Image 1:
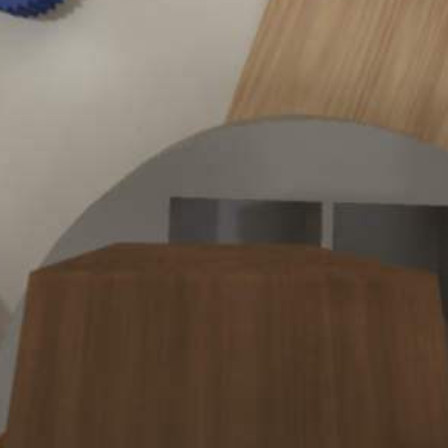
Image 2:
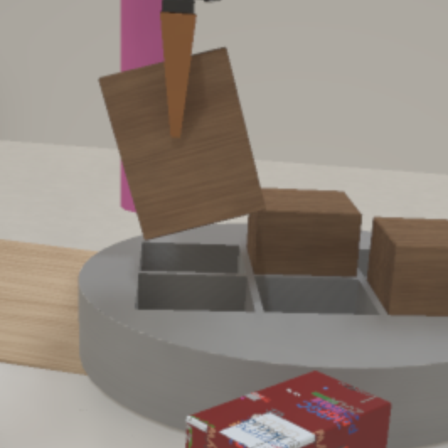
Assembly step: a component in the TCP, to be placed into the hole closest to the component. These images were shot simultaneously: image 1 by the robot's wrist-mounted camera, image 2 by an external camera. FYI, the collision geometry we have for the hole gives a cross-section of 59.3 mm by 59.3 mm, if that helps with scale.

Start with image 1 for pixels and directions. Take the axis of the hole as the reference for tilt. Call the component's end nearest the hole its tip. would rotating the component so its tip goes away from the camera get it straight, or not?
no
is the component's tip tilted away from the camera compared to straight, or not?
yes
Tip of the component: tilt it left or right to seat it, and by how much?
Right by 5.5°
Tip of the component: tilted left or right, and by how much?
Left by 5.5°
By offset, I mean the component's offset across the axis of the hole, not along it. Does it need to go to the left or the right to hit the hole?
right
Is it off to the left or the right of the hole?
left
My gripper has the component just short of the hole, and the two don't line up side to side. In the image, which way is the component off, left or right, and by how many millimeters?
Left, 10.0 mm
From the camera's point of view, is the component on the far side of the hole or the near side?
The far side
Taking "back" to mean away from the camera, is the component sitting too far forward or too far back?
too far back
